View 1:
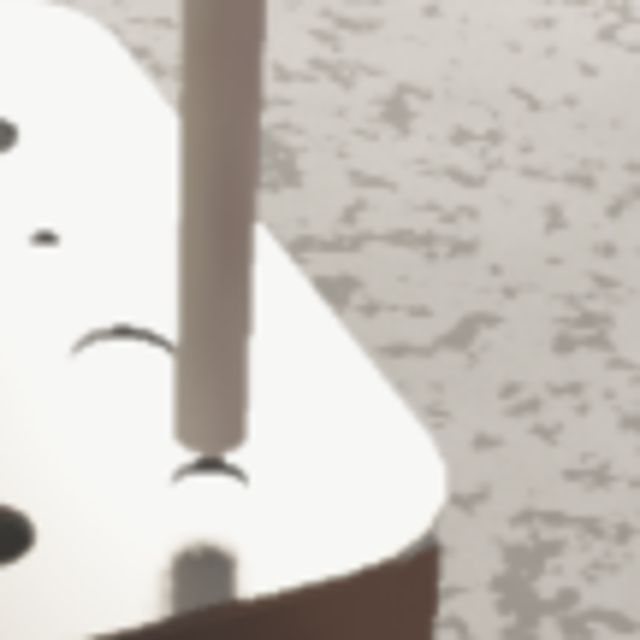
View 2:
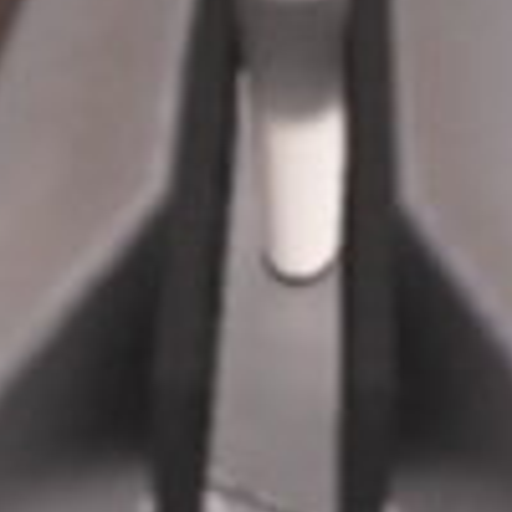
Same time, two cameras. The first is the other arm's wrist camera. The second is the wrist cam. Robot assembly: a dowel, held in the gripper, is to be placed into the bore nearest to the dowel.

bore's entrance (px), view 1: (209, 481)
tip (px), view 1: (210, 436)
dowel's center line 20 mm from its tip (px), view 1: (217, 197)
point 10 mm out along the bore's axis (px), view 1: (212, 366)
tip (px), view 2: (298, 237)
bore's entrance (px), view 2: (298, 247)
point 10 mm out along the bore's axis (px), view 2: (298, 218)
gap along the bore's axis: 3.9 mm
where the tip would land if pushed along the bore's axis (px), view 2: (298, 248)
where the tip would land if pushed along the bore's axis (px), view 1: (209, 480)
